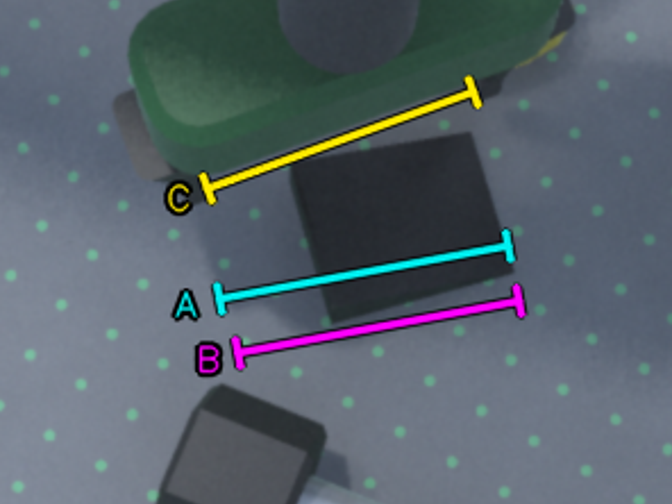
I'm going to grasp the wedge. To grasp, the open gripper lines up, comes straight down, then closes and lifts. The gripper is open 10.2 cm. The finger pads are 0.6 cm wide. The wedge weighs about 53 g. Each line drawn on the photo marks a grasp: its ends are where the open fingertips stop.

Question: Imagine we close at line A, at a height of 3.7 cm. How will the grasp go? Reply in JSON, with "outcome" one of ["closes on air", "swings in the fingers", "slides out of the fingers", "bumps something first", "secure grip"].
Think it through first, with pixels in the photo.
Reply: Open fingertips: [219, 298] and [508, 245]
Way in: clear.
Between the pads: nothing. They close 1.0 cm short of it.
Answer: {"outcome": "closes on air"}
